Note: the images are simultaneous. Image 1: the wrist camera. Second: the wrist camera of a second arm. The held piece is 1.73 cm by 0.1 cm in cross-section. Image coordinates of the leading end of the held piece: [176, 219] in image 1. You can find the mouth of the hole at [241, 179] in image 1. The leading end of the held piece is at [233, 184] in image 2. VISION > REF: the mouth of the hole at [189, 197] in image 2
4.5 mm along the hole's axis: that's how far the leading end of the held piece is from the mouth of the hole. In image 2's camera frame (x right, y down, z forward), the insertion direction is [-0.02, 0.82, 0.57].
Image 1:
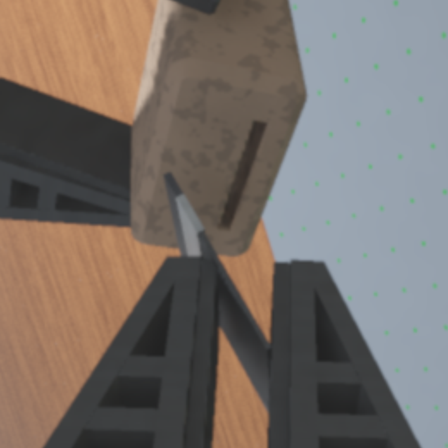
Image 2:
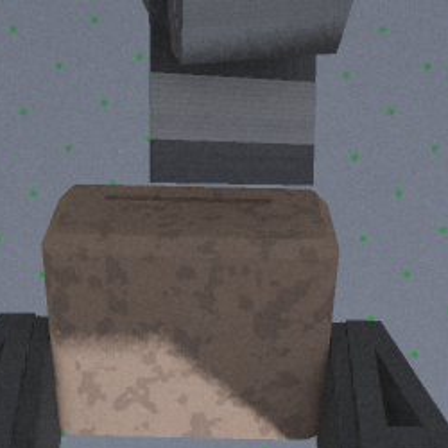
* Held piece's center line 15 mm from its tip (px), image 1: [225, 305]
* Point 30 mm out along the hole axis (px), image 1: [261, 361]
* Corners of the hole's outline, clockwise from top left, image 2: [108, 192], [270, 196], [271, 202], [106, 198]
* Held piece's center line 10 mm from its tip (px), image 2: [235, 78]
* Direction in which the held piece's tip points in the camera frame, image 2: [-0.01, 0.97, 0.23]
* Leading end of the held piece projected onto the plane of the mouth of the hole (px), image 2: [232, 226]
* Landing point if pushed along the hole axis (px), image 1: [175, 195]

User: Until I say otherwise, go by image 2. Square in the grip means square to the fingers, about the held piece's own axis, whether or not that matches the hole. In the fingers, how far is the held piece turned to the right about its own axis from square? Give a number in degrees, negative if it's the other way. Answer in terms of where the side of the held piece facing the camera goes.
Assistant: 4

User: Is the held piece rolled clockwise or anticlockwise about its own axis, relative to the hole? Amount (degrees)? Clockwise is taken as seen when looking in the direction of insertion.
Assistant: 21° anticlockwise

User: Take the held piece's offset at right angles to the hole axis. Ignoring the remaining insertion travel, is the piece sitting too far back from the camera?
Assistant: No.

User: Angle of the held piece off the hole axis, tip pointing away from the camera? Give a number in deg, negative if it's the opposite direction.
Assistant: -22

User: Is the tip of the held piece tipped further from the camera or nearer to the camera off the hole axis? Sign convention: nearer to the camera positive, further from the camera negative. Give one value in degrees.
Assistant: 22
